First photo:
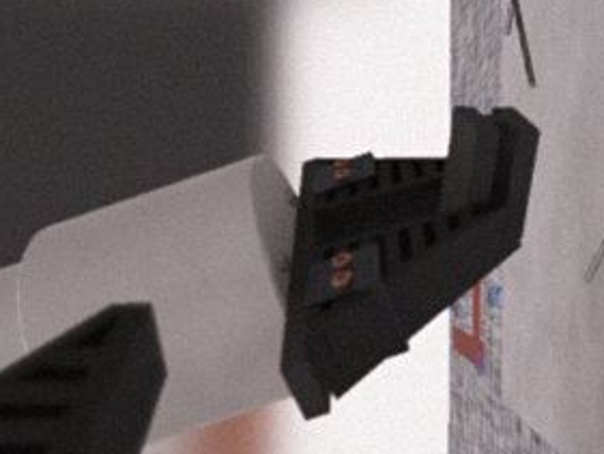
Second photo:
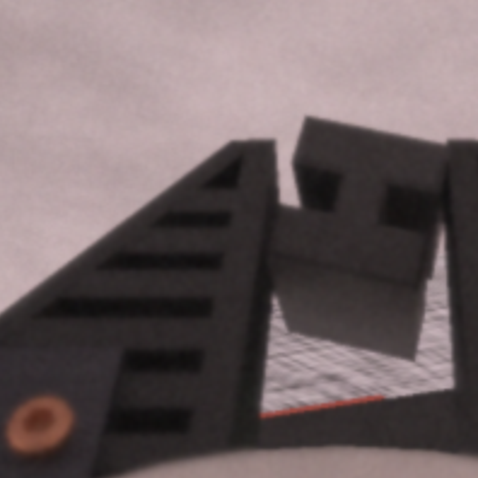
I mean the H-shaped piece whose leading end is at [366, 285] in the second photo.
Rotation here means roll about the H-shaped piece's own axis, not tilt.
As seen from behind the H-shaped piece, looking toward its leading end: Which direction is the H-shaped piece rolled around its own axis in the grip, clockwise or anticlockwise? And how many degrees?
13° clockwise
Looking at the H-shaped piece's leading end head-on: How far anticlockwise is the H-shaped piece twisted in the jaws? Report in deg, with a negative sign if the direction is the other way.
13
